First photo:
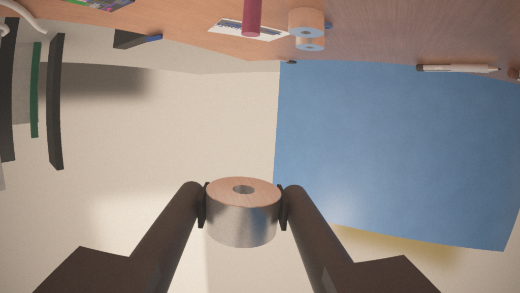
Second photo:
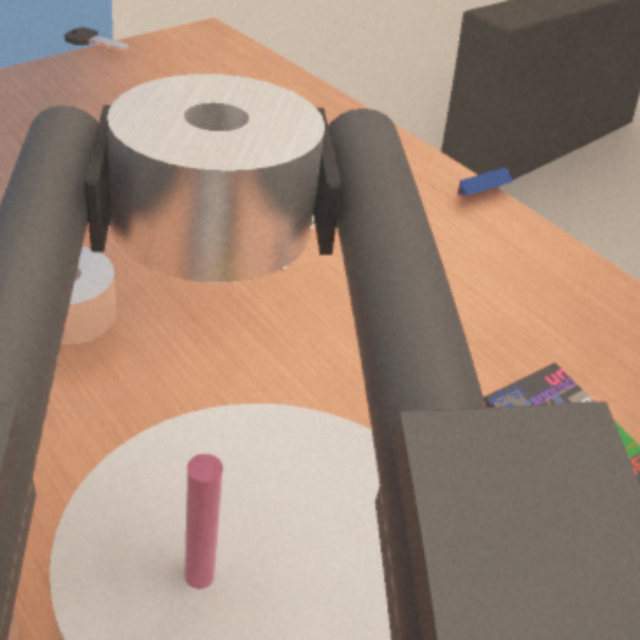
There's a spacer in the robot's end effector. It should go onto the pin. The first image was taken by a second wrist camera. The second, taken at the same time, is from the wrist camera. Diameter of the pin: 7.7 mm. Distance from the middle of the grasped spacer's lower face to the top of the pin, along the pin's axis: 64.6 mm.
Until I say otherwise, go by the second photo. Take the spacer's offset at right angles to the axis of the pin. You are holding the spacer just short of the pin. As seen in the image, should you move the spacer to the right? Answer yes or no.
Yes
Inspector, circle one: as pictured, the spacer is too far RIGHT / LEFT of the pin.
Left
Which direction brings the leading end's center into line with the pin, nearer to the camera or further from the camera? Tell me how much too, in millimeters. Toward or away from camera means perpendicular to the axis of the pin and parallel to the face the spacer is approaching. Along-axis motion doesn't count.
Further, 0.5 mm
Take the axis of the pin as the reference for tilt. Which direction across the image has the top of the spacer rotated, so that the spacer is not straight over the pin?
Right
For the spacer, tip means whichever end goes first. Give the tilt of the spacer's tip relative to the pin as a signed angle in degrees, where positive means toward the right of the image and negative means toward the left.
-2°
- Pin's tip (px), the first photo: [250, 34]
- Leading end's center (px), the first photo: [243, 189]
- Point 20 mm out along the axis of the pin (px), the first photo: [247, 82]
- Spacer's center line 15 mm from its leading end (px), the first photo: [241, 219]
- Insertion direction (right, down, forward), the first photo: [0.06, -0.98, -0.18]
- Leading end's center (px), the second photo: [210, 223]
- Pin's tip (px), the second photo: [205, 467]
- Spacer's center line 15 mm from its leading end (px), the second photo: [215, 140]
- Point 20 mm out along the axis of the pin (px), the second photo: [207, 406]
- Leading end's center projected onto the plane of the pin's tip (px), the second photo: [201, 469]
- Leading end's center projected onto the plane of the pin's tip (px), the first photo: [252, 34]
